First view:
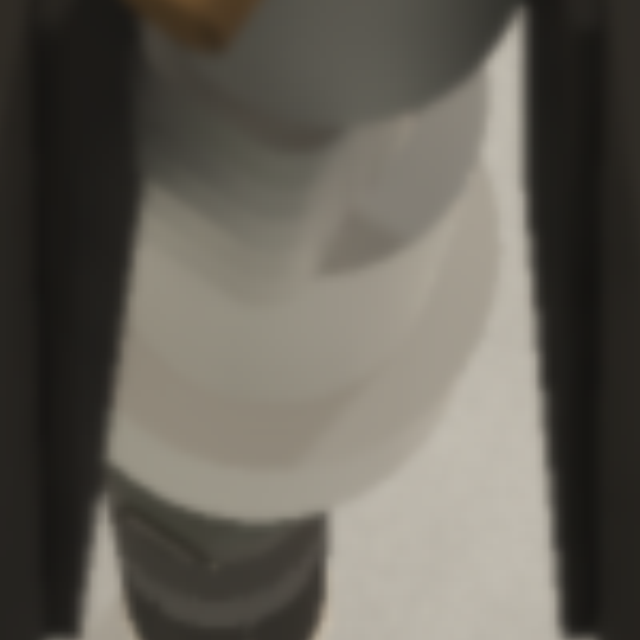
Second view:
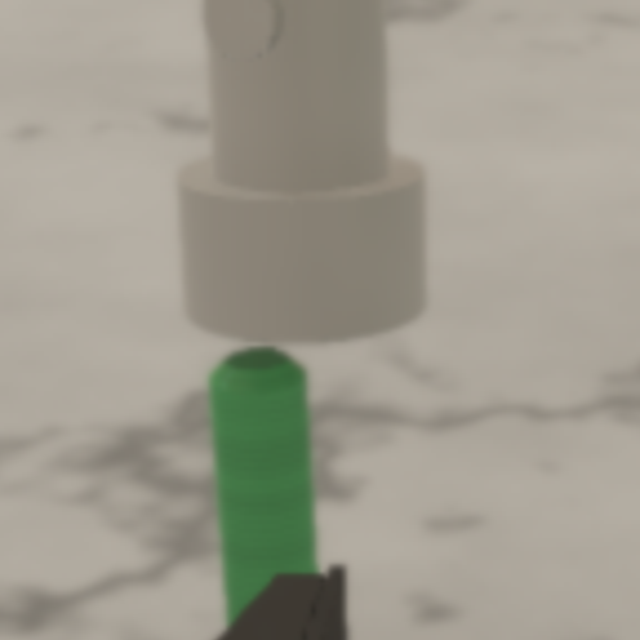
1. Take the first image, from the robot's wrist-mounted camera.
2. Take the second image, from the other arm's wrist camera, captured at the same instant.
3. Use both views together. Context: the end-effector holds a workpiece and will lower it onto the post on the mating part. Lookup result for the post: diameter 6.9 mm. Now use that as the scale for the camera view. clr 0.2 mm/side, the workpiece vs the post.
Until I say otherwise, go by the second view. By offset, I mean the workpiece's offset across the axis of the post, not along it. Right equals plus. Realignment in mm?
-3.6 mm
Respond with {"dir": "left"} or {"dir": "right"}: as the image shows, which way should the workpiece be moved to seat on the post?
{"dir": "left"}
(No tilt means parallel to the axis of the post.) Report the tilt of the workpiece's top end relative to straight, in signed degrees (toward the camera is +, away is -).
-3°
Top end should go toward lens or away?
toward
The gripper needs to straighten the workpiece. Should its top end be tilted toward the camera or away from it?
toward
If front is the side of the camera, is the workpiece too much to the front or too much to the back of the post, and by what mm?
Too much to the back, 2.4 mm.
